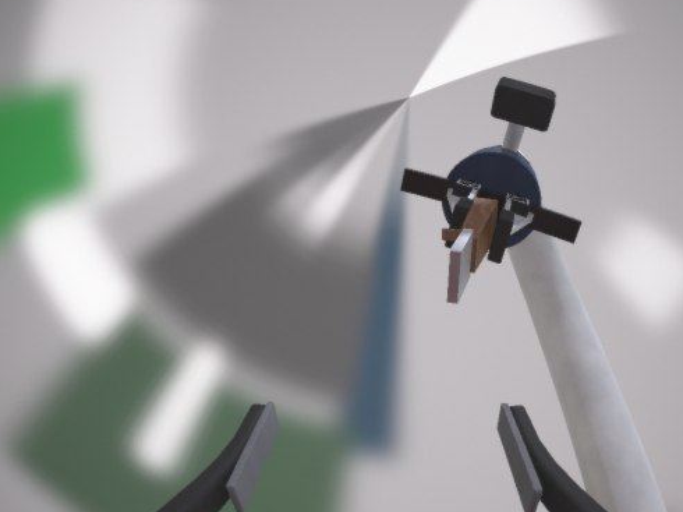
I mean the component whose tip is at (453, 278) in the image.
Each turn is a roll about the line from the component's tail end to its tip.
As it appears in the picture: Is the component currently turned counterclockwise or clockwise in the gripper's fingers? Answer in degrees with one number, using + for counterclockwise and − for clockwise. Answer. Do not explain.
11
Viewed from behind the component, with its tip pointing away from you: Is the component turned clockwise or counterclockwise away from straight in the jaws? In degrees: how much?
11° clockwise
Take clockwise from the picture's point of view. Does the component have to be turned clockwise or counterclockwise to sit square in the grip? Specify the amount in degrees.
11° clockwise
